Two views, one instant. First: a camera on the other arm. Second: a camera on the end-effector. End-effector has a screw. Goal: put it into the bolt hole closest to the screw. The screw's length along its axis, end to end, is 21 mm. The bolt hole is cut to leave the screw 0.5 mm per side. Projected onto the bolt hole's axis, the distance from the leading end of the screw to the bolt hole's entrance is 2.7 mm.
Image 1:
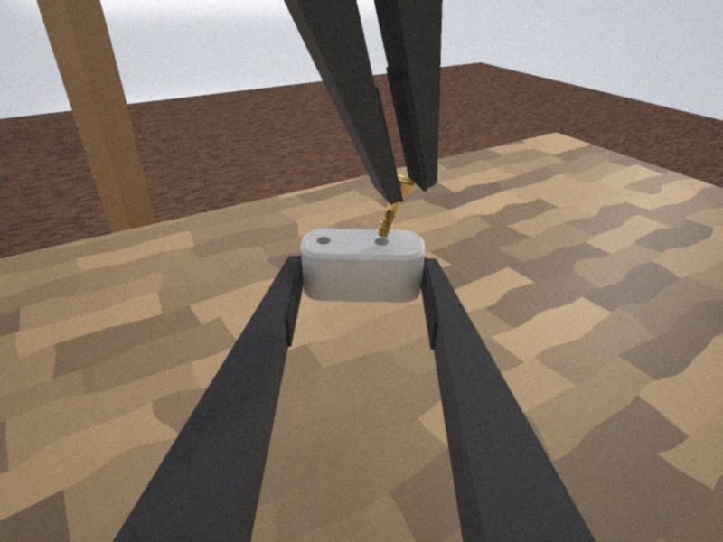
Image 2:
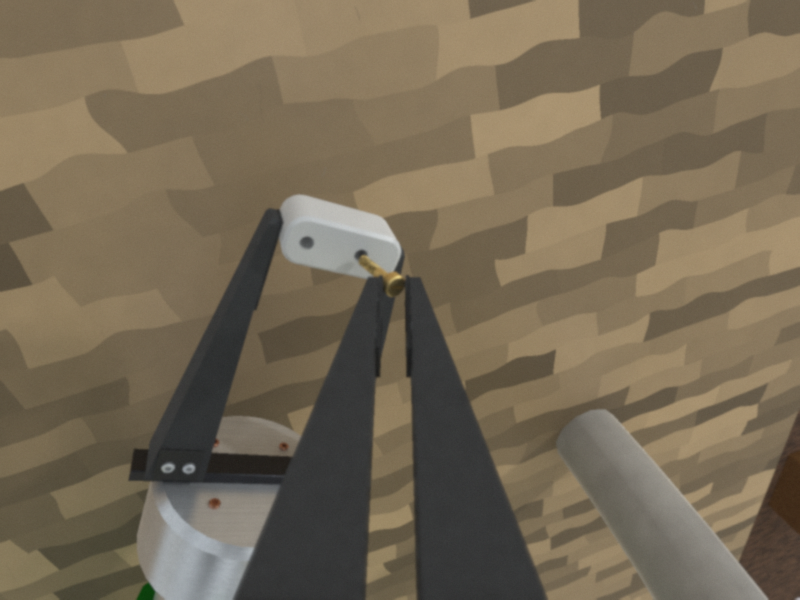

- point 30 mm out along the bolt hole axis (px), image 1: [385, 159]
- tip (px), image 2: [362, 260]
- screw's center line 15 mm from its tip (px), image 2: [386, 279]
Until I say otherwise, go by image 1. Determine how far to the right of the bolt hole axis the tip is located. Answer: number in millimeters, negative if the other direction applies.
0.2
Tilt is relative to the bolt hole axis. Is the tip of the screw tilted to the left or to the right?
The tip is tilted to the left.
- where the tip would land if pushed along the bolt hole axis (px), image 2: [361, 256]
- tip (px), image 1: [382, 235]
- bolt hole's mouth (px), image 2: [361, 255]
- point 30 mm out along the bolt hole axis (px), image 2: [382, 302]
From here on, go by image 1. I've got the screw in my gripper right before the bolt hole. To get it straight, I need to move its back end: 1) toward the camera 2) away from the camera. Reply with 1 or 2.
1
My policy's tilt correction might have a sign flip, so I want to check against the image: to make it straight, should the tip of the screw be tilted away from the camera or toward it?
The tip should be tilted away from the camera.
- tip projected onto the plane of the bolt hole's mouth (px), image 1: [382, 242]
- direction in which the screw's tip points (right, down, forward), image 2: [-0.57, -0.46, 0.68]
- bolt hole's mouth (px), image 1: [381, 241]
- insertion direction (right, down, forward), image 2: [-0.28, -0.54, 0.79]
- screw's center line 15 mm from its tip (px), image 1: [397, 195]
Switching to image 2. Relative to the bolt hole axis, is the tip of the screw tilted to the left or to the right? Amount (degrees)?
left, 17°
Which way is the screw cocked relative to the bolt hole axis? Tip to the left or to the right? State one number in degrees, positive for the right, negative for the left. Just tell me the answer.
-17
